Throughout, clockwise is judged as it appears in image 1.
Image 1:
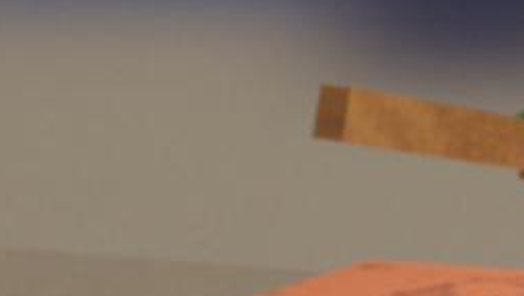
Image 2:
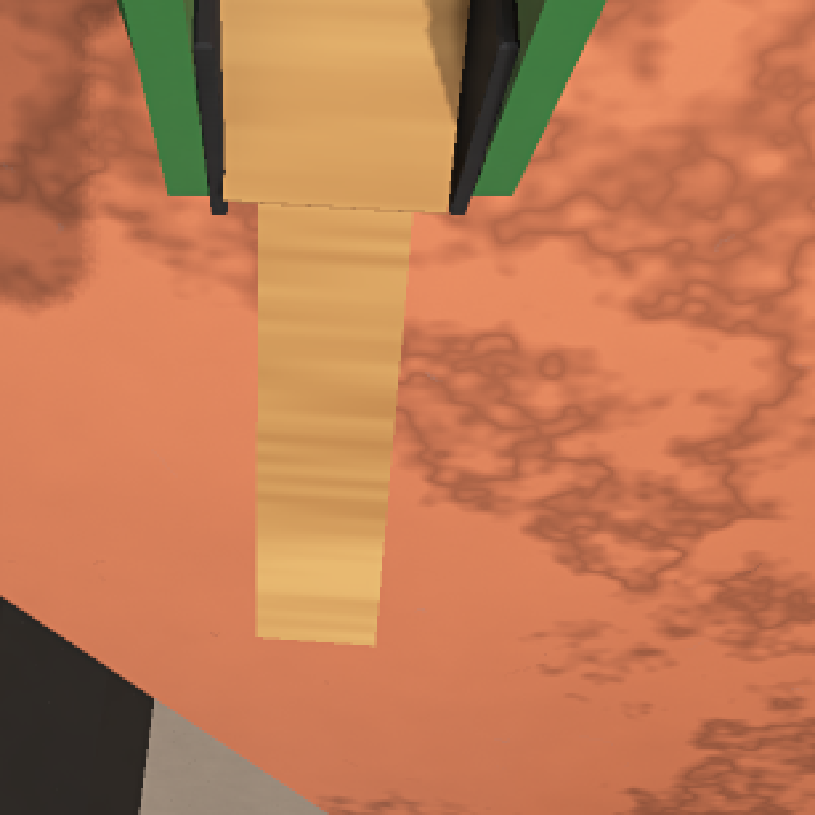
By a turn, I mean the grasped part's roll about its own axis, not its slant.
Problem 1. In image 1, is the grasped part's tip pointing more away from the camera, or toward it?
Toward

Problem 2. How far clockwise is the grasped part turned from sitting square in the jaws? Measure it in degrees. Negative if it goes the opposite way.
-4.5
